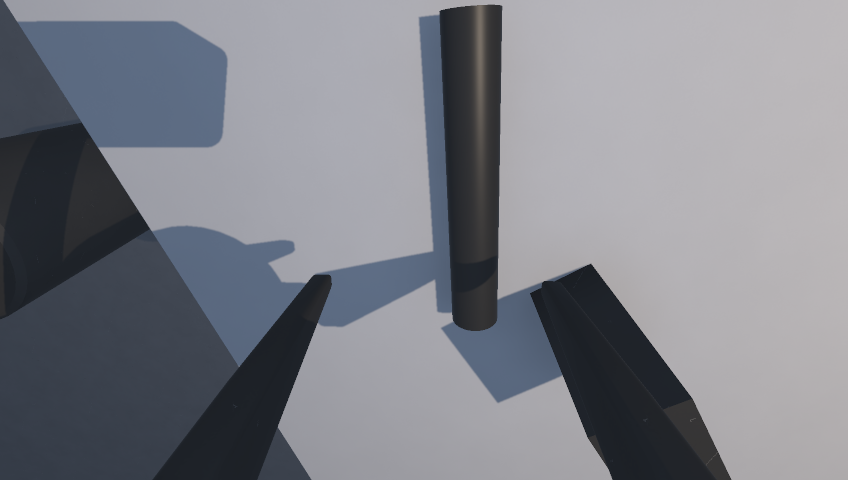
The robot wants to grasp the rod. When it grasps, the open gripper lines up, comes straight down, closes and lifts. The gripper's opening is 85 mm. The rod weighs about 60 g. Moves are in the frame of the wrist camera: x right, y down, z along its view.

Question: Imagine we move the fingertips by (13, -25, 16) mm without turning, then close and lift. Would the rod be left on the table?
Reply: Yes

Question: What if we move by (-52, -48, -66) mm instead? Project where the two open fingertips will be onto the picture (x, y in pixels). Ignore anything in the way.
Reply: (48, 106) and (405, 115)

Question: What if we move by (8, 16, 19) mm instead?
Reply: (358, 311) and (545, 317)

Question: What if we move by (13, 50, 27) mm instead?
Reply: (373, 380) and (552, 386)

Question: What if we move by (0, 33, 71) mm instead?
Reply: (359, 323) and (505, 328)
